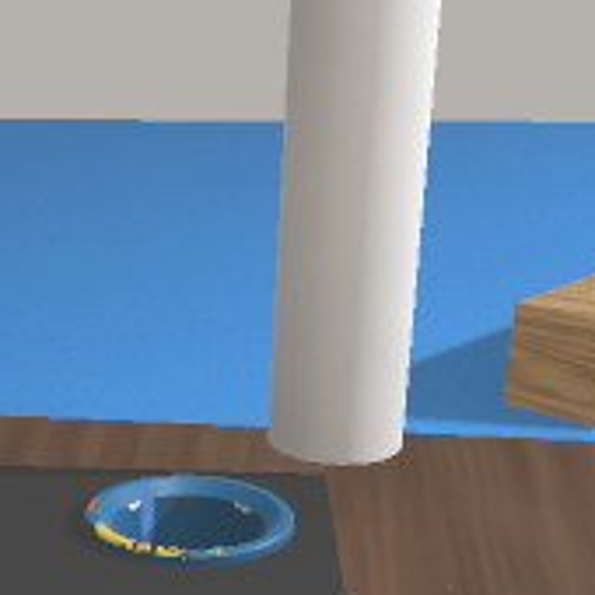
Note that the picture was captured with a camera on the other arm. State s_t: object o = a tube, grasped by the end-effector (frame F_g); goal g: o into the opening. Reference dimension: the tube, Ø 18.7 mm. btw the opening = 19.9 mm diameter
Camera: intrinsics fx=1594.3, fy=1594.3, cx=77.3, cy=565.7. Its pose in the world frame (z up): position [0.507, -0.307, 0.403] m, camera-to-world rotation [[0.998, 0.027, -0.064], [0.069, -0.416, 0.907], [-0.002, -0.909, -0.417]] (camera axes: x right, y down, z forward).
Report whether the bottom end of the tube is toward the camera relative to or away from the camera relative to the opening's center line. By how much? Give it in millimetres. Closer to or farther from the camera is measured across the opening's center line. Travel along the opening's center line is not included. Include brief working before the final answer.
Tip at (334, 440), opening at (188, 511)
Gap along the axis ≈ 0.1 mm
Pushed straight in, it lands at (334, 441)
Its miss has a component of 75.9 px away from the camera
Scale that way ≈ 2.7 px/mm
Offset = 75.9 / 2.7 = 28.1 mm
Answer: Away, 28.1 mm

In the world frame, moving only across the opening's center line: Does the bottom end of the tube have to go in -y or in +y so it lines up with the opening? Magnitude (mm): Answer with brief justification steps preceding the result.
Move right ≈ -18.9 mm, along [1.00, -0.06, 0.00]
Move away from the camera ≈ -28.1 mm, along [0.06, 1.00, 0.00]
y: -18.9 × -0.06 + -28.1 × 1.0 = -27.0 mm
Answer: -y, 27.0 mm

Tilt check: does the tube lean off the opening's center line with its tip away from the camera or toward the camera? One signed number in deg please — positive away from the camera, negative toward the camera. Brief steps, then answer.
If it were straight, the tube would be seen about 70° from end-on
It's seen about 70° from end-on
Its tail end leans 70 - 70 = 0°
Answer: 0

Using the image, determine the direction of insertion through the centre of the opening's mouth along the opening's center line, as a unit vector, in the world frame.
[0.00, 0.00, -1.00]

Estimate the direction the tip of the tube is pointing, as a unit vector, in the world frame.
[0.00, 0.00, -1.00]

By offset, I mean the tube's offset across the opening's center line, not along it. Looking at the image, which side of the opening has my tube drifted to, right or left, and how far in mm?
Right, 18.9 mm

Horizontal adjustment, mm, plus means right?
-18.9 mm

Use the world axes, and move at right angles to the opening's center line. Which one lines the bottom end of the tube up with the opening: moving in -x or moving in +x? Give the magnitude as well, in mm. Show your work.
Move right ≈ -18.9 mm, along [1.00, -0.06, 0.00]
Move away from the camera ≈ -28.1 mm, along [0.06, 1.00, 0.00]
x: -18.9 × 1.0 + -28.1 × 0.06 = -20.6 mm
Answer: -x, 20.6 mm

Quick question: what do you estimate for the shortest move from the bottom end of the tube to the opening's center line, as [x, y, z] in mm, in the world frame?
[-20.4, -27.0, 0.0]

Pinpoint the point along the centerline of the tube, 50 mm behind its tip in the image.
(359, 74)

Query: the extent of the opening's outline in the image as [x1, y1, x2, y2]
[110, 483, 267, 543]

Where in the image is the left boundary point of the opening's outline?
(111, 508)

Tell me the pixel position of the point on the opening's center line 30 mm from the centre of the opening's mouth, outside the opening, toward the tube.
(195, 279)

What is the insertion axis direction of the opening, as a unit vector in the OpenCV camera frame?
[0.00, 0.91, 0.42]
